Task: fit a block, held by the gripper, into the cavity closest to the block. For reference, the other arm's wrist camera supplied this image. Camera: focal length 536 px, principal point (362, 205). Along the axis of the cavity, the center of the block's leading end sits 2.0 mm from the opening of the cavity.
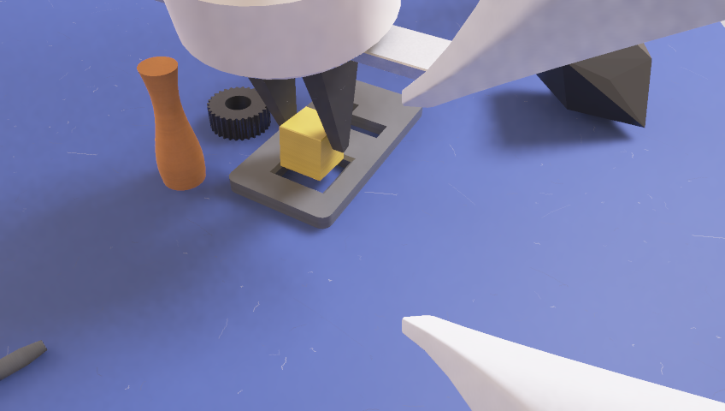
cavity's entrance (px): (313, 165)
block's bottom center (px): (312, 162)
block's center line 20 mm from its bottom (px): (313, 127)
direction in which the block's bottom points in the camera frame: [-0.07, 0.77, 0.64]
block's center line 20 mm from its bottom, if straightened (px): (311, 128)
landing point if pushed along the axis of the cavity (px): (312, 165)
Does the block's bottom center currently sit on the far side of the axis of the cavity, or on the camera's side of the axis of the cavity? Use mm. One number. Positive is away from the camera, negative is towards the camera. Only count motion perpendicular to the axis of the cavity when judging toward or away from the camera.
-0.6
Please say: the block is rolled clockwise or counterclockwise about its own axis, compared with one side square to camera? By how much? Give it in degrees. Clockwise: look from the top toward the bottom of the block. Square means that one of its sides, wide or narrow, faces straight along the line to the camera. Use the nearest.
clockwise, 32 deg
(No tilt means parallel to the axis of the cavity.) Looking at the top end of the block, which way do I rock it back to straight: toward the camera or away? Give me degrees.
Toward the camera, 4°
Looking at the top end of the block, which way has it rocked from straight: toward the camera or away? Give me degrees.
Away from the camera, 4°
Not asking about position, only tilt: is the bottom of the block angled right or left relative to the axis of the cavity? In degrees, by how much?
left, 2 deg
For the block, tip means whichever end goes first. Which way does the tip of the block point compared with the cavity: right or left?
Left
